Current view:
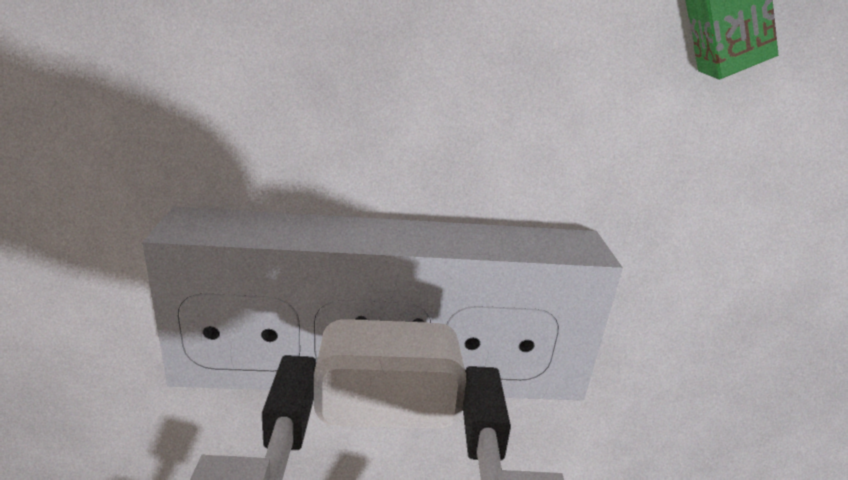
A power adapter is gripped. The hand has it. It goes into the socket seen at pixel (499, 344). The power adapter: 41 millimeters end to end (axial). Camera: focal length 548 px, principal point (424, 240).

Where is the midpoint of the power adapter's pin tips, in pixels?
(389, 321)

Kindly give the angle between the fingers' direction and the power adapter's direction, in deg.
5 deg

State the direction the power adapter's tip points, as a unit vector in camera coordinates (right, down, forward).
[-0.06, -0.35, 0.93]

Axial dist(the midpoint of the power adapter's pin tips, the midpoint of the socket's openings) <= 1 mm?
Yes

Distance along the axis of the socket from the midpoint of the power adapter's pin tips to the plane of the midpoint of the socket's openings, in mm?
0 mm

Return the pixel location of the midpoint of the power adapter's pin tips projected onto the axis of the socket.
(499, 345)

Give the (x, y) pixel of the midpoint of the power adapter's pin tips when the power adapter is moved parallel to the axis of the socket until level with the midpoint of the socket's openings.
(389, 321)

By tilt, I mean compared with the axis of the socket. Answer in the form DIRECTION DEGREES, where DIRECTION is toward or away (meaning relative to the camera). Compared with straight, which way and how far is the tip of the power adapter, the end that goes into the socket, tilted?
away 7

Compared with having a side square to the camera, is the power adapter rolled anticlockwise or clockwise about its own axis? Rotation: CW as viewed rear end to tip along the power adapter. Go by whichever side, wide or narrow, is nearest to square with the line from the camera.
Clockwise

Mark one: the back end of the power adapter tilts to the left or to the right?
right

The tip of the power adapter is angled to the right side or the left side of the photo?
It is angled to the left side.

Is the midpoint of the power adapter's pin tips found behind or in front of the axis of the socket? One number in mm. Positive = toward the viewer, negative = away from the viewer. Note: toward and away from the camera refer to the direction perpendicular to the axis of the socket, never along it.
16

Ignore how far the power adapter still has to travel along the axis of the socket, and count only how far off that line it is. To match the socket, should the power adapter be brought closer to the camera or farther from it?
Farther
